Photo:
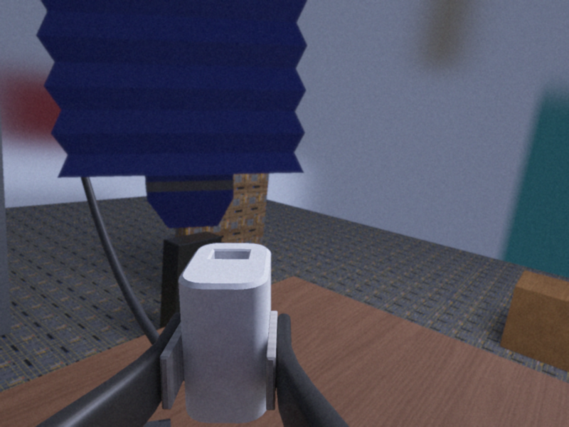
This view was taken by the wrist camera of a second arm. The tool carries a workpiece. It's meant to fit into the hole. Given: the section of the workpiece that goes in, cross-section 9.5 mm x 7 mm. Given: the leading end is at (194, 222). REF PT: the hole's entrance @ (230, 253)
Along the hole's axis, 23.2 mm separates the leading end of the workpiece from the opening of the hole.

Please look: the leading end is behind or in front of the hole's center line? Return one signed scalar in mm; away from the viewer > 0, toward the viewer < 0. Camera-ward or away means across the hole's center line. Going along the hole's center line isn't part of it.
-52.9
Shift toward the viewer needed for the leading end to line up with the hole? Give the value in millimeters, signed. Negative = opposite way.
-52.9
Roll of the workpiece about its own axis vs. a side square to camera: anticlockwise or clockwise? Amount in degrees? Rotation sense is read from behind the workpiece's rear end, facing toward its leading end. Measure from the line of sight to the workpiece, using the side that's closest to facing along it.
3.2° clockwise
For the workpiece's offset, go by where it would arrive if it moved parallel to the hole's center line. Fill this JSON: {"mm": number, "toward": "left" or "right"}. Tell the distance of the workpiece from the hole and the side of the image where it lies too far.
{"mm": 5.8, "toward": "left"}
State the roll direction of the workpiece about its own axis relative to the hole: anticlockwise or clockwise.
anticlockwise
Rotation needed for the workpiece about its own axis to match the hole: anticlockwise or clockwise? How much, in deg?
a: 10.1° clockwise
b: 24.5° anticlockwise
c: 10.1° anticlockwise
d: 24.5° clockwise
a
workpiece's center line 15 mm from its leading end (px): (187, 95)
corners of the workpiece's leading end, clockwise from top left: (171, 218), (217, 216), (217, 226), (168, 228)
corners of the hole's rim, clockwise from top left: (214, 249), (249, 249), (247, 258), (209, 258)
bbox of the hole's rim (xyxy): [209, 249, 249, 258]
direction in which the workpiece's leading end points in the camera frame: [-0.01, 0.96, 0.28]
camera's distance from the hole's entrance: 10.7 cm
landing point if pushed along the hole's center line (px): (201, 385)
